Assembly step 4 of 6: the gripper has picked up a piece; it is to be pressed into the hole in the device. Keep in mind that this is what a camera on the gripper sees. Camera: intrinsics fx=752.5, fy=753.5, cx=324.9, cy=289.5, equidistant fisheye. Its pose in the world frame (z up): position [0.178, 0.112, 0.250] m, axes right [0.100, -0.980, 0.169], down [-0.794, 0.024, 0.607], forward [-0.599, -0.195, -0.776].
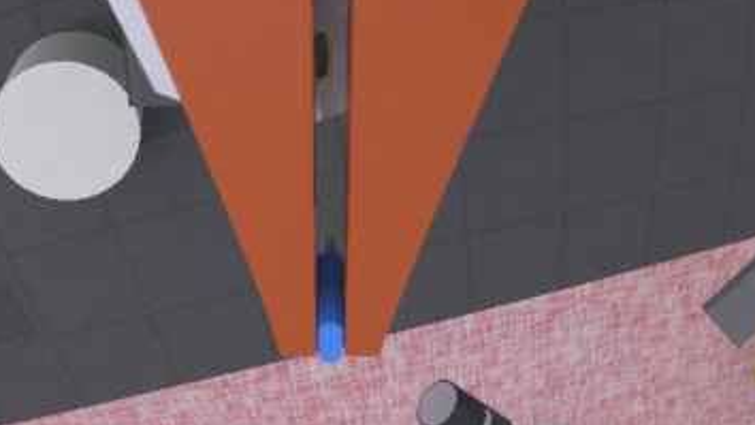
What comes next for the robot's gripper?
Shift the piece 1.8 mm left and 40.3 mm to the near side. Then push it straight in.
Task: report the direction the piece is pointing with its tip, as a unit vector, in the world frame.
[0.01, -0.17, -0.99]
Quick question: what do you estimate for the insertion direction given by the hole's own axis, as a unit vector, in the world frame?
[0.01, -0.17, -0.99]
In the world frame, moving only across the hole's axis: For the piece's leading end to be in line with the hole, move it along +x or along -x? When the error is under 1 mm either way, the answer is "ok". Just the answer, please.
+x
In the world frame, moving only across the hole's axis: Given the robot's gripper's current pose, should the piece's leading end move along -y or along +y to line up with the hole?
+y
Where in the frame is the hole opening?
(320, 55)
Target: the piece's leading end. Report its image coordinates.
(329, 253)
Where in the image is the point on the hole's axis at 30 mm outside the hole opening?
(318, 127)
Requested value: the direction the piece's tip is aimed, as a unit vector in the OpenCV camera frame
[0.00, -0.61, 0.79]
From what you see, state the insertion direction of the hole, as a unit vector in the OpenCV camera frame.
[0.00, -0.61, 0.79]
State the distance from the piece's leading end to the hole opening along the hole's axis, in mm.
3.2 mm
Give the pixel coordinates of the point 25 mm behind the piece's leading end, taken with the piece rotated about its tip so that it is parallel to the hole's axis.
(330, 336)
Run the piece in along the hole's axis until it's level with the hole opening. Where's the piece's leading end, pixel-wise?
(329, 244)
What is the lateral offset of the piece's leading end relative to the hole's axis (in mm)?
40.3 mm
